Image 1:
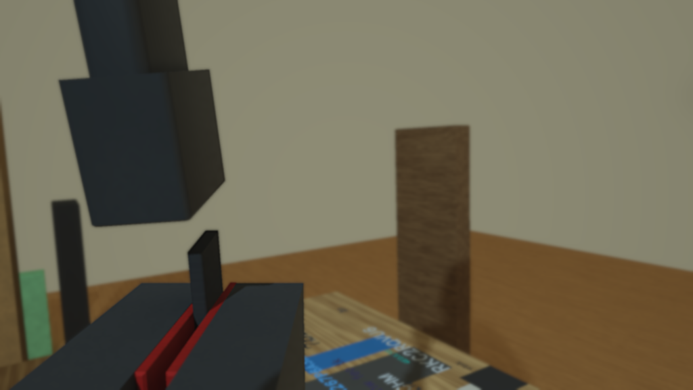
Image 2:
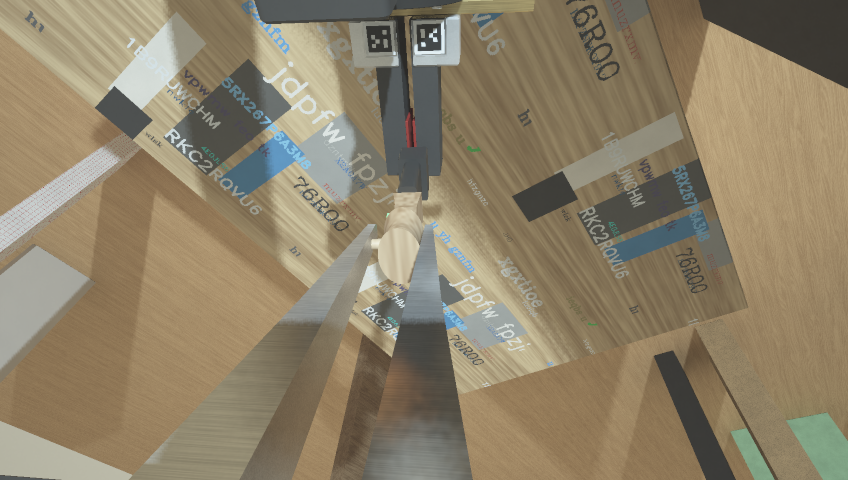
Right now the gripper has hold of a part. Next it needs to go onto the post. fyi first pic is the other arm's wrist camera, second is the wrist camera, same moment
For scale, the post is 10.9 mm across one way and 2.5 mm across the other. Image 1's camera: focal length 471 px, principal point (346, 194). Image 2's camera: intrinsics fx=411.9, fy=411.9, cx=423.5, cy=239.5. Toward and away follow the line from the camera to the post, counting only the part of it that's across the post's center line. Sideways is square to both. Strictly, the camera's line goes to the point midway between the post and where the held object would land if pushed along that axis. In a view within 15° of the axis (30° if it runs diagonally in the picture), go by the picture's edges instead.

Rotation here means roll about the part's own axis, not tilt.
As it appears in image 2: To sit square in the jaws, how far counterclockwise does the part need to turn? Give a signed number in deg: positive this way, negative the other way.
-0.8

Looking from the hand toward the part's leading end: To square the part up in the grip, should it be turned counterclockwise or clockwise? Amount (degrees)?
0.8° clockwise
